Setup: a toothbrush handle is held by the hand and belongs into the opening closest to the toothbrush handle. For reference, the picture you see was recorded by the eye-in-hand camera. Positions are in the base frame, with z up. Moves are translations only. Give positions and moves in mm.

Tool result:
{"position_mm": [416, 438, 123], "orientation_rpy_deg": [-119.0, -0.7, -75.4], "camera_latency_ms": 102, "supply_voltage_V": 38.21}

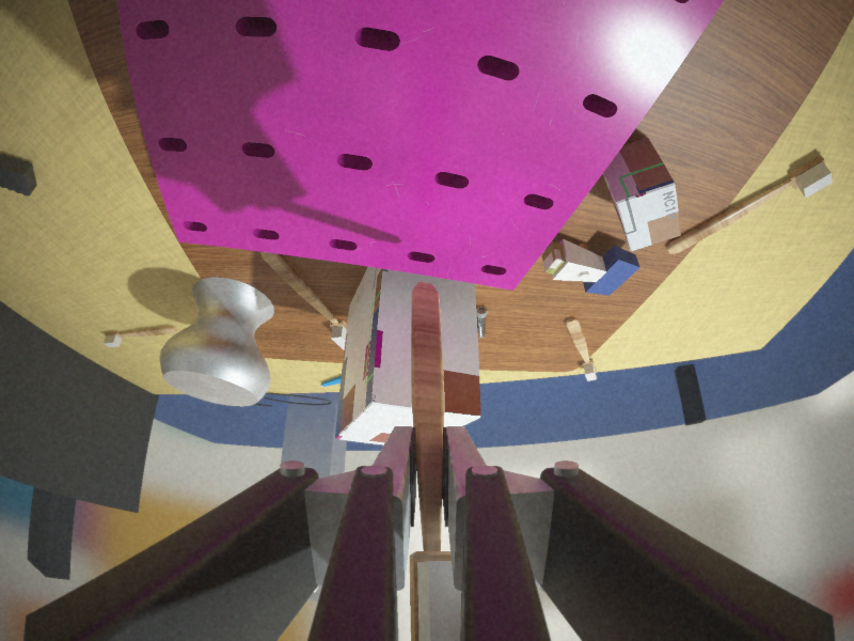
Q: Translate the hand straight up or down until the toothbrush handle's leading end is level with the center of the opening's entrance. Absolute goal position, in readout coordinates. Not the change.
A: [416, 438, 104]
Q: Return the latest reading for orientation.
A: [-119.0, -0.7, -75.4]
